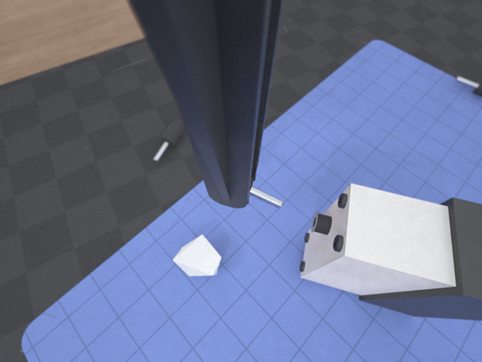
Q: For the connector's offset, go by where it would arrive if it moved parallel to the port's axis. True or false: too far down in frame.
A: False
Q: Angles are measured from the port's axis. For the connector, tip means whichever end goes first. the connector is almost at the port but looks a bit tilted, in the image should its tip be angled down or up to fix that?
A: its tip should be angled up.
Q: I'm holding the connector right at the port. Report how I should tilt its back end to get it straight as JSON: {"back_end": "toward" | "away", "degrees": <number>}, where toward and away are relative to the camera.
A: {"back_end": "away", "degrees": 23}
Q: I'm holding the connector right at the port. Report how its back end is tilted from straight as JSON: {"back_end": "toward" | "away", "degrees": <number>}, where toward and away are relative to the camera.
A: {"back_end": "toward", "degrees": 23}
